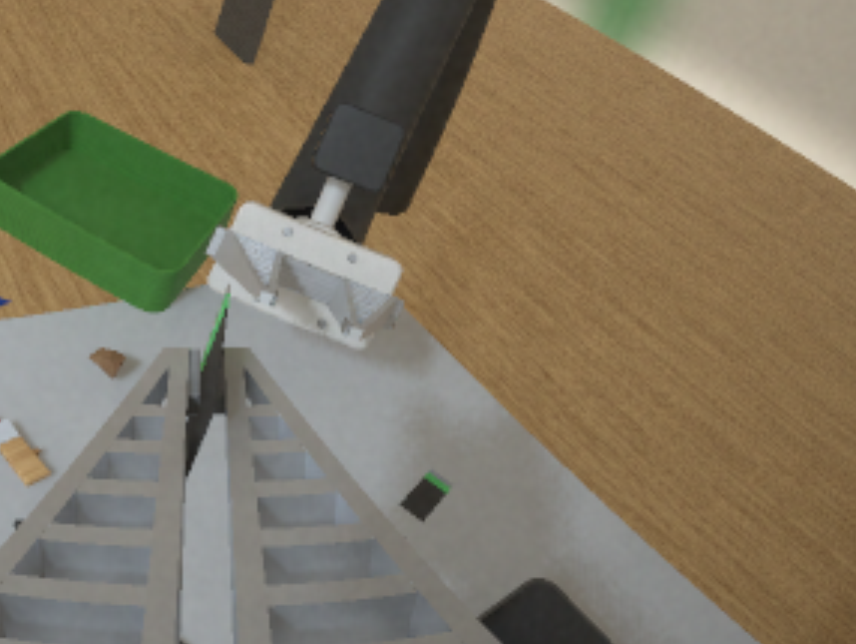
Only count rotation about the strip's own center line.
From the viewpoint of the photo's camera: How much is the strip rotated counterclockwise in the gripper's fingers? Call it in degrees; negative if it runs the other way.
-17
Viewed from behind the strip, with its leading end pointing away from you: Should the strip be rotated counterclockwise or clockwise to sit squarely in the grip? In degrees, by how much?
Counterclockwise, 17°
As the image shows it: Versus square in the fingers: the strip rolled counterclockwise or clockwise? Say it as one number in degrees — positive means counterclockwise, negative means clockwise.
-17
